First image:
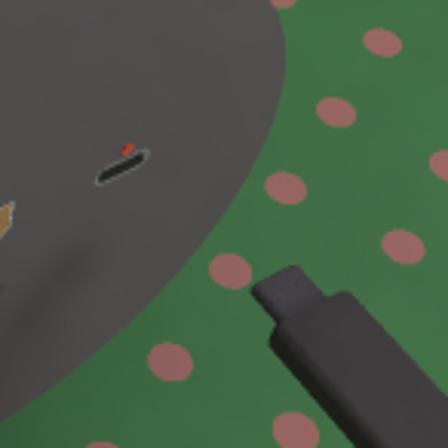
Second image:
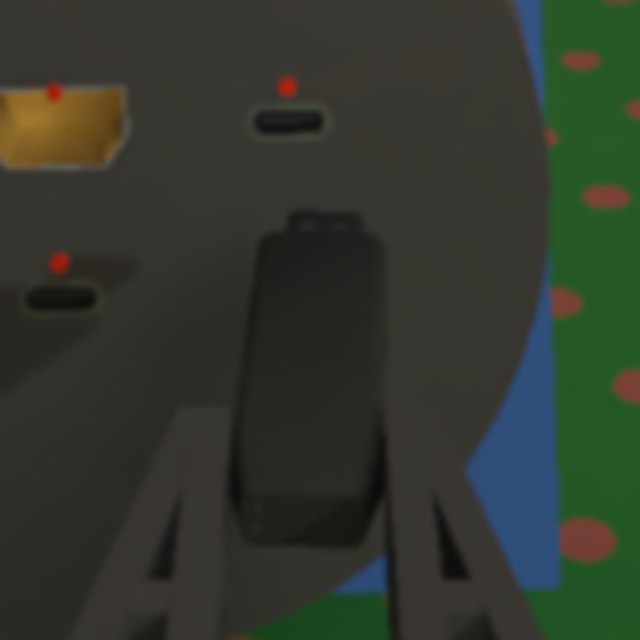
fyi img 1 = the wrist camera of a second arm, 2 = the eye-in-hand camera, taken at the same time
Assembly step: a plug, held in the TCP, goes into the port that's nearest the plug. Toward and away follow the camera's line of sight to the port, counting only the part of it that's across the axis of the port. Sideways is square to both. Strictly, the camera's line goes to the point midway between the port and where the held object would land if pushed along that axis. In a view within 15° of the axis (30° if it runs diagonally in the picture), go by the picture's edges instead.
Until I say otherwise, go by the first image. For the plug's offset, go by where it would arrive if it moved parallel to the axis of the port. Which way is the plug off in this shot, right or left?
It's off to the right.
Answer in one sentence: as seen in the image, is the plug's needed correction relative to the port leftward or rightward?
Its needed correction is leftward.
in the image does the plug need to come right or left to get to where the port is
left
